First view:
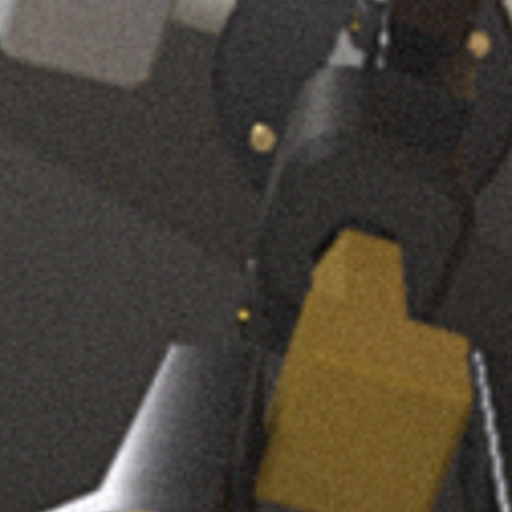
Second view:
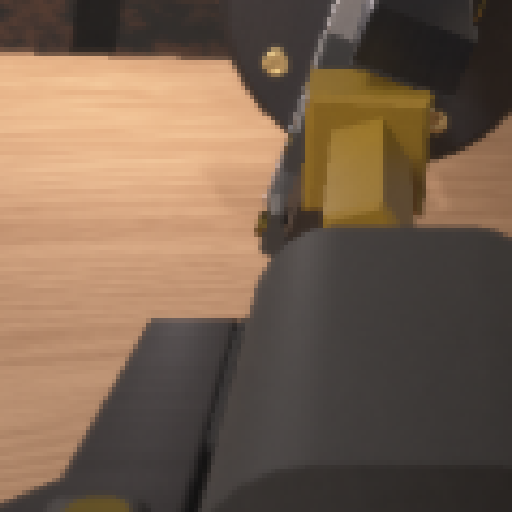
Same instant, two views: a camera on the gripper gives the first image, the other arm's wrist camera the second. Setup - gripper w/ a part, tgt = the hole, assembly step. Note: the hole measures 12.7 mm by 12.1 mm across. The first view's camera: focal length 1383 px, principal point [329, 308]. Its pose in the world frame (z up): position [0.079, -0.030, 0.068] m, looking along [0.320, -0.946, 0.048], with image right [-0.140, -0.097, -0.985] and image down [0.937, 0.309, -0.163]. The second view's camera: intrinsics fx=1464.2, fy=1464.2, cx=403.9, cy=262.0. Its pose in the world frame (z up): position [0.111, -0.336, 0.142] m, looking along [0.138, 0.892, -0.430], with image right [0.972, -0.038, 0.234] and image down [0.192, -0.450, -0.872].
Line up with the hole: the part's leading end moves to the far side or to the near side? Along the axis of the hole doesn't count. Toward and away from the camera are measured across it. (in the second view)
far side

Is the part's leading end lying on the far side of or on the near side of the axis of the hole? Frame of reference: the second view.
near side

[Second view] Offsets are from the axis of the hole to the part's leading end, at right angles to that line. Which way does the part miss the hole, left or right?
left

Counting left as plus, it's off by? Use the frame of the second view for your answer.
6 mm

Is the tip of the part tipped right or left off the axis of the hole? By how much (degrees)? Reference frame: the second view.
right, 1°

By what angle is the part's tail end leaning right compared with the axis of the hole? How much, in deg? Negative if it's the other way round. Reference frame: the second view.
-1

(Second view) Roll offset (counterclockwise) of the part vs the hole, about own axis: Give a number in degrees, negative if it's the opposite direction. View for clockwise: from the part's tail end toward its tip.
3
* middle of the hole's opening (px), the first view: [358, 256]
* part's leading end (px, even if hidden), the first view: [360, 270]
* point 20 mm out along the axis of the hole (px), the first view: [356, 309]
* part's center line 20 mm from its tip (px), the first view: [361, 331]
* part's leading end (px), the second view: [363, 248]
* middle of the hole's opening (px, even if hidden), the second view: [423, 354]
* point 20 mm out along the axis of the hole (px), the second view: [421, 275]
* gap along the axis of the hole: 23 mm
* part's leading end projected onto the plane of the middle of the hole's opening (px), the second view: [357, 336]
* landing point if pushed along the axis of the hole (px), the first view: [362, 211]

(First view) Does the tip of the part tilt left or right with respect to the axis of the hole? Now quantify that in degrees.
left, 1°
